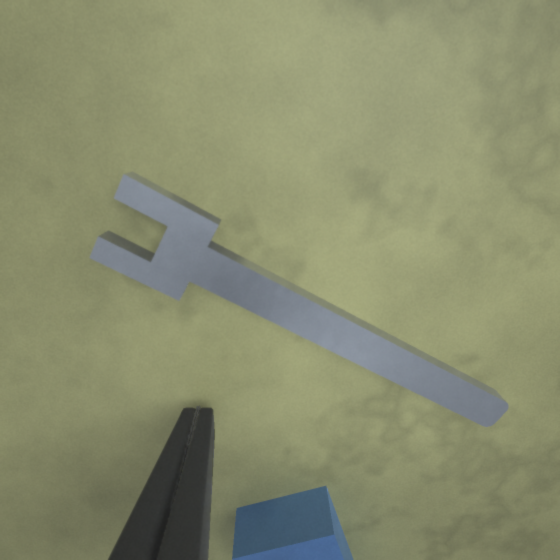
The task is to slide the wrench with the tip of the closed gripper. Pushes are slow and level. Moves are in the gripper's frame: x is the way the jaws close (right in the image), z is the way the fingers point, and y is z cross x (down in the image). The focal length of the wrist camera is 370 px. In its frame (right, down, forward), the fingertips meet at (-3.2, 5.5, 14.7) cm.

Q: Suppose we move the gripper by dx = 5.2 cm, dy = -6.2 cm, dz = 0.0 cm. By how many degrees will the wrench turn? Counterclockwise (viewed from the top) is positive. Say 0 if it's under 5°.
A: -21
